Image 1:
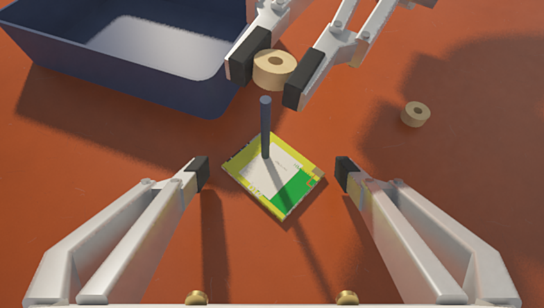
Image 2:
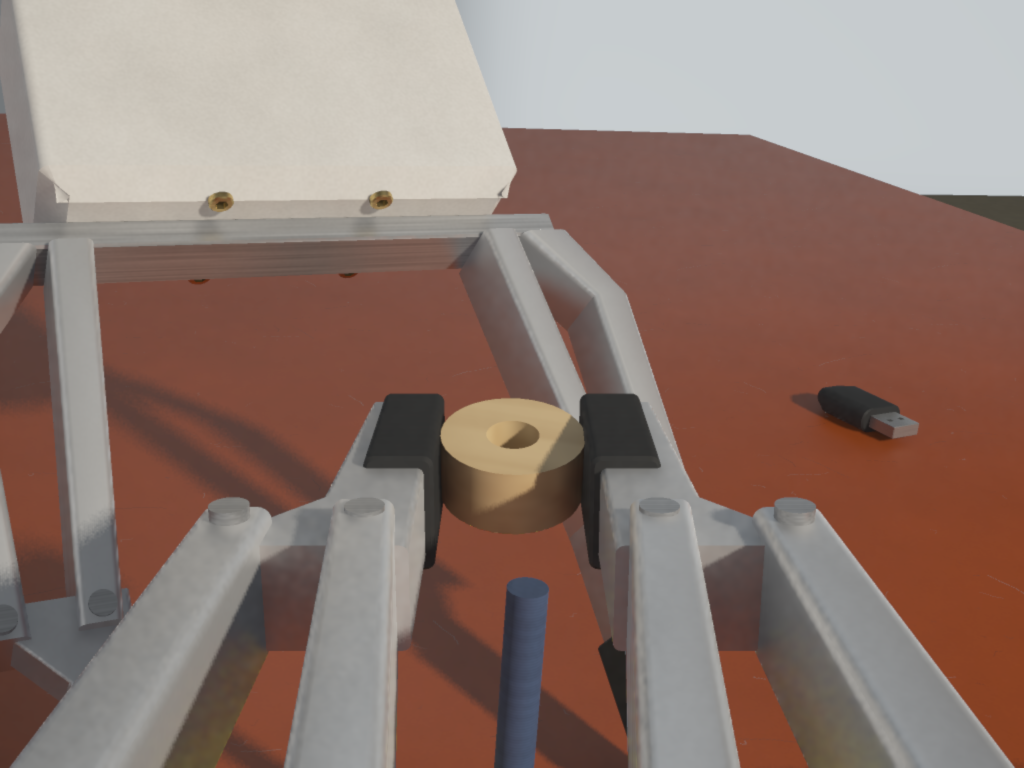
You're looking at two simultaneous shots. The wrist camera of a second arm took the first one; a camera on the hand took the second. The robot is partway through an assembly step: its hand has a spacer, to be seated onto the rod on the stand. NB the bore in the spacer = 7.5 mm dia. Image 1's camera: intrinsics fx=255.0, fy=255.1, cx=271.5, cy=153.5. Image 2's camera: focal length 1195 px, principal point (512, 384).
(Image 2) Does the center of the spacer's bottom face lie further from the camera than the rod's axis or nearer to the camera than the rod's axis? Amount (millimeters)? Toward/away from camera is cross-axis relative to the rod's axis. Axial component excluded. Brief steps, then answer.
Image 2: bottom at (511, 493), rod at (527, 587)
Image 1: bottom at (272, 78), rod at (265, 99)
Let g be the gap along the axis, d the offset away from image 2's camera, and s the offset to the right in image 2
s ≈ -3.4 mm
In image 2 it looks 13.1 mm out along the axis: 0.87 g + 0.49 d + 0.01 s = 13.1
In image 1 it looks 10.2 mm out along the axis: 0.68 g - 0.63 d + 0.37 s = 10.2
Solving: g = 15.8 mm, d = -1.2 mm
=> 1.2 mm nearer
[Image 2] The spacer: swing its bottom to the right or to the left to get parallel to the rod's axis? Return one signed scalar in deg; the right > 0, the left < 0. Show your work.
Bottom at (511, 493)
10 mm back along its center line: (513, 434)
If it were straight, that would be at (515, 429)
The difference has a component of 2.1 px to the left
At about 7.12 px/mm, that's 2.1 / 7.12 = 0.3 mm
Its top leans asin(0.3 / 10) = 2° that way, so its bottom points to the right
=> -2
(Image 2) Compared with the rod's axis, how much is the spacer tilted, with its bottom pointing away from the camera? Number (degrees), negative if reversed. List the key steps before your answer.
If it were straight, the spacer would be seen about 65° from end-on
It's seen about 55° from end-on
Its top leans 65 - 55 = 10° nearer to the camera, so its bottom points further from the camera
=> 10
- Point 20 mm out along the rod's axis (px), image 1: (265, 70)
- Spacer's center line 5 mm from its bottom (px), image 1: (274, 69)
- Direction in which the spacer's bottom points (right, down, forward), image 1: [-0.13, 0.62, 0.77]
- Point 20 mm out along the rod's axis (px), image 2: (537, 464)
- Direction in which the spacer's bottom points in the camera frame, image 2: [-0.03, 0.87, 0.49]
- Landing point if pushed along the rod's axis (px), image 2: (504, 589)
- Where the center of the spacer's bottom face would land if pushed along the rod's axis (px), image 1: (272, 100)
